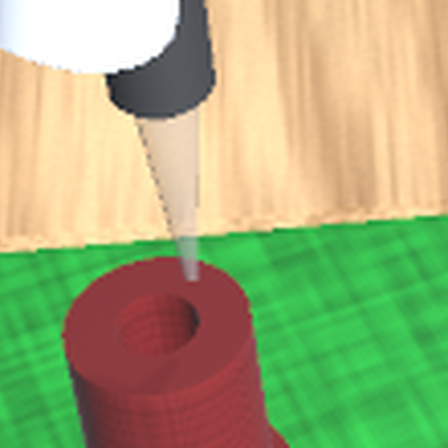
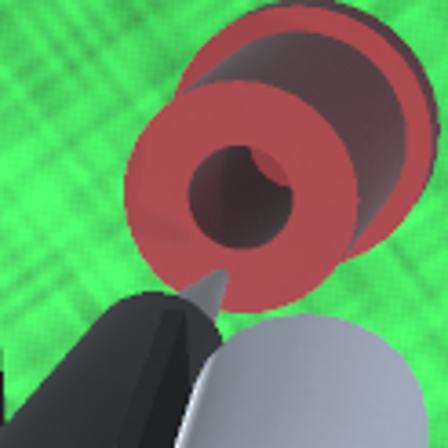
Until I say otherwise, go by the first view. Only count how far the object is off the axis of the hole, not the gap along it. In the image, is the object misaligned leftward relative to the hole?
No

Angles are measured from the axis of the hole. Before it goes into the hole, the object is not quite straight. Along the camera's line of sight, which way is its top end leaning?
Away from the camera

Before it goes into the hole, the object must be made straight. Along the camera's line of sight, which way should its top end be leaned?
Toward the camera

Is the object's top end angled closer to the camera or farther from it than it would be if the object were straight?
It's angled farther from the camera.

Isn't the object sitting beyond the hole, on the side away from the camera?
No
